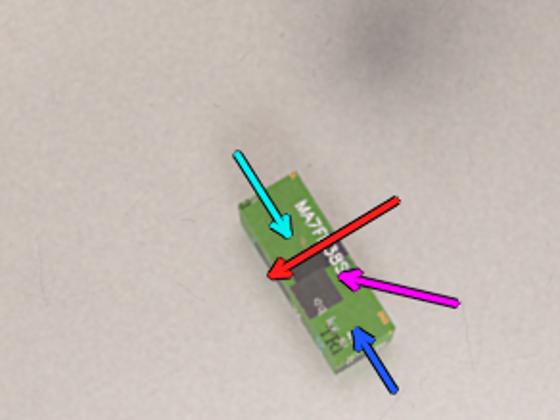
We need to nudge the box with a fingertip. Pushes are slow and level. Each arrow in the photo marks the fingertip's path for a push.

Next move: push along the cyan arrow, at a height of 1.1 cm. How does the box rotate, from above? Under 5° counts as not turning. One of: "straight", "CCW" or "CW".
straight
